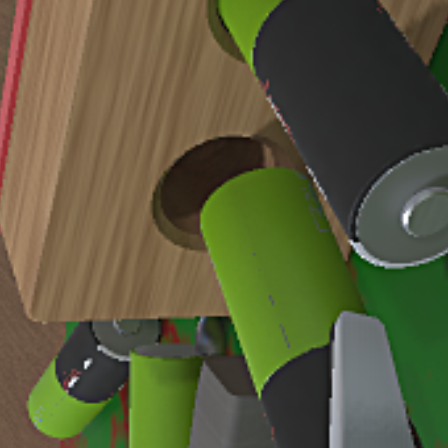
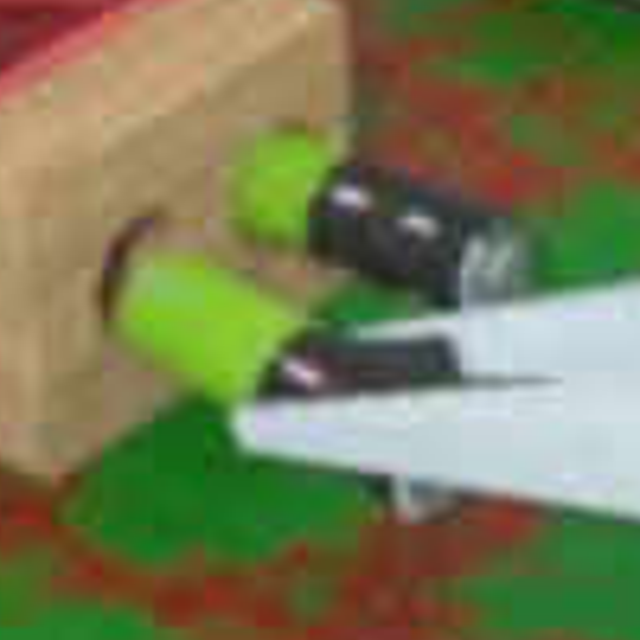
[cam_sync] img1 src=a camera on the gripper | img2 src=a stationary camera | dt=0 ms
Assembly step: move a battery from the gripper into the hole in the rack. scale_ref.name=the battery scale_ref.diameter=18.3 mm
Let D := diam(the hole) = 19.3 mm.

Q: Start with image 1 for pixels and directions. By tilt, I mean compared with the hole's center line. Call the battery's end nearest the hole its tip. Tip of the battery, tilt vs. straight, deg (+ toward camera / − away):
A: 7°

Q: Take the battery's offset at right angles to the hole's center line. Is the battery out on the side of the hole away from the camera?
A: Yes
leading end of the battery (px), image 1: [257, 207]
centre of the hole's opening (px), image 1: [224, 194]
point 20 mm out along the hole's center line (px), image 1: [268, 283]
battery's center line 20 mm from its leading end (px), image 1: [297, 311]
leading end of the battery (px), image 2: [164, 304]
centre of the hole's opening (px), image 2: [144, 276]
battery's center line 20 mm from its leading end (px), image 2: [246, 351]
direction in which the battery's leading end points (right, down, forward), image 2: [-0.62, -0.45, 0.64]
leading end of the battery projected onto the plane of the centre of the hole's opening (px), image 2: [147, 298]
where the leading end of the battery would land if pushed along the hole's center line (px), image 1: [249, 193]
